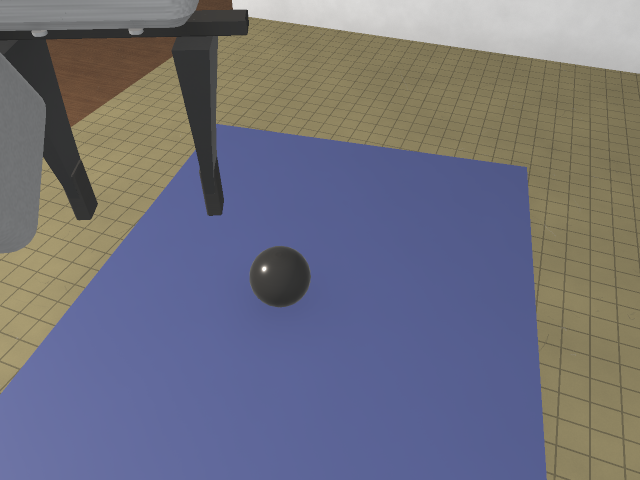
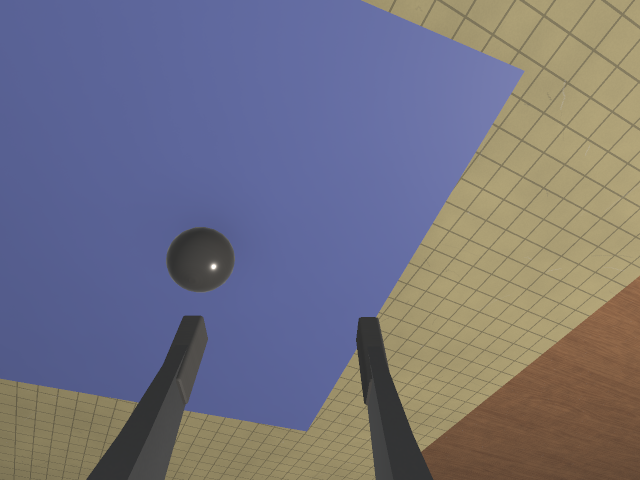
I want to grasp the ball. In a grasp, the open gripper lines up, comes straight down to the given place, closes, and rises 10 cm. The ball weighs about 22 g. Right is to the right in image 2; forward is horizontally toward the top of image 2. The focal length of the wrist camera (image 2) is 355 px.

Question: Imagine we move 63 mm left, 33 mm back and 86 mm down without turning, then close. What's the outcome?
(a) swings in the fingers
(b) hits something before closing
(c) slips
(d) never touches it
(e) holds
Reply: e

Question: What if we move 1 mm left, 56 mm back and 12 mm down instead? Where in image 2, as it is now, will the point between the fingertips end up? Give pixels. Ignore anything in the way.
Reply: (288, 389)

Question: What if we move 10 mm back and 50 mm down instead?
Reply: (290, 267)
